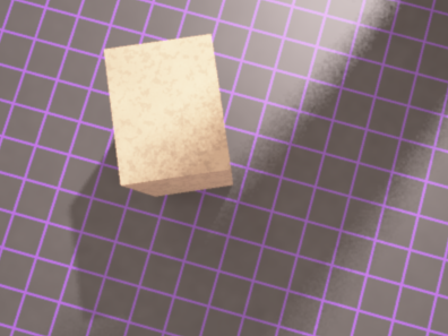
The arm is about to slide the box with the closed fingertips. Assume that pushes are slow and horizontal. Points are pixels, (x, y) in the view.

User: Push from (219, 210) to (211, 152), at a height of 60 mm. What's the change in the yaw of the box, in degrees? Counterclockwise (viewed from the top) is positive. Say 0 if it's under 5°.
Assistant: 14
